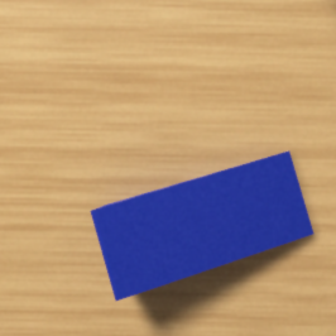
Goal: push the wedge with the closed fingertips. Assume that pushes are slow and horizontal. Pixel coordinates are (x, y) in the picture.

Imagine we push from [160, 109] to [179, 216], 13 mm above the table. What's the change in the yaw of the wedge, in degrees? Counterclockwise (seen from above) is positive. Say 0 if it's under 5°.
0
